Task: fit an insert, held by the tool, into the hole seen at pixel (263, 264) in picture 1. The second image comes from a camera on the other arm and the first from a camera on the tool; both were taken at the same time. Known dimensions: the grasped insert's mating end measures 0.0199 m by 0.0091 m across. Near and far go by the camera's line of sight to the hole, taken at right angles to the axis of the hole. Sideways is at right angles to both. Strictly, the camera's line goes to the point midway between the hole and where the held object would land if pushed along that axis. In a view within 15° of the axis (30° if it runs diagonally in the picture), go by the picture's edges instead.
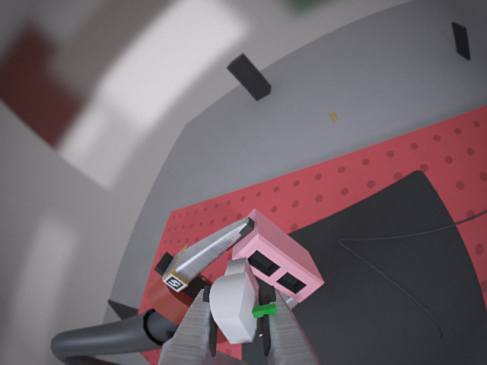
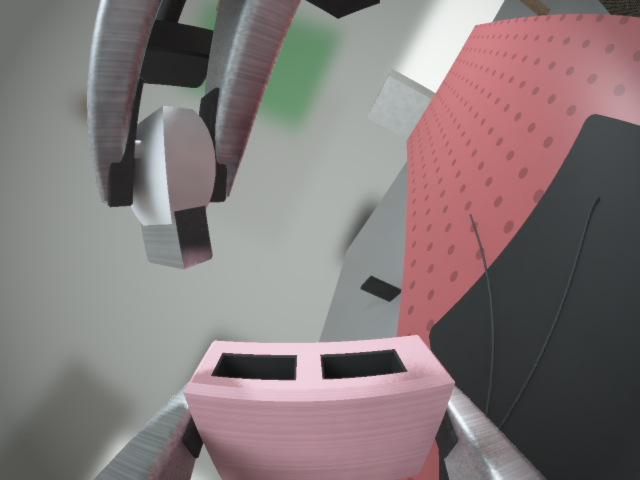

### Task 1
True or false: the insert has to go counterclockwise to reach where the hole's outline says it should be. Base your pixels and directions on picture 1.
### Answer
True.
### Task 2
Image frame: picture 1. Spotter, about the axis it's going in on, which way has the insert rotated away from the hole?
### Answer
Clockwise
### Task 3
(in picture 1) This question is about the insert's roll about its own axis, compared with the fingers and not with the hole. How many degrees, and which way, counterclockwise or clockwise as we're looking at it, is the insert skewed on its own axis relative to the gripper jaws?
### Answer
19 degrees counterclockwise
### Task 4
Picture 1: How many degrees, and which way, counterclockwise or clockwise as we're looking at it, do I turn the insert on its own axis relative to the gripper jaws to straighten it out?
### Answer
19 degrees clockwise
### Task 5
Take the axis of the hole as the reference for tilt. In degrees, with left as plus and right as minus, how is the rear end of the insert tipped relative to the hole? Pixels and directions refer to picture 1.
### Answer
+5°
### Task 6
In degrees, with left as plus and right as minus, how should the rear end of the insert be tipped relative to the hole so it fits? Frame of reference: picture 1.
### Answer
-5°
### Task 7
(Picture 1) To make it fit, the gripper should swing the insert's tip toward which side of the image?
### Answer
Left
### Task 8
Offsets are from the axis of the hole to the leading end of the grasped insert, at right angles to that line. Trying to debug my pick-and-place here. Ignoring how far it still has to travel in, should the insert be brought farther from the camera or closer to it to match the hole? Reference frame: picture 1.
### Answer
Farther
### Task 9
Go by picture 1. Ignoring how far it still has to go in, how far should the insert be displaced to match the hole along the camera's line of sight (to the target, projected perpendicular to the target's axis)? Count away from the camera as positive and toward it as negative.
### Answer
+16.1 mm
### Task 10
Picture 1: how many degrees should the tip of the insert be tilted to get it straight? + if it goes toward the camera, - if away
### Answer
+2°
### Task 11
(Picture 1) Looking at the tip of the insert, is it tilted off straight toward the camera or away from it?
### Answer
Away
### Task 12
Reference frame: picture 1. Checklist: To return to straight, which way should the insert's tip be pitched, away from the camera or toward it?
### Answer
The tip should be pitched 2° toward the camera.
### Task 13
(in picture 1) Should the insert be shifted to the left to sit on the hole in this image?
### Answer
No
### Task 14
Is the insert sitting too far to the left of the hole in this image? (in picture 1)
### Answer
Yes
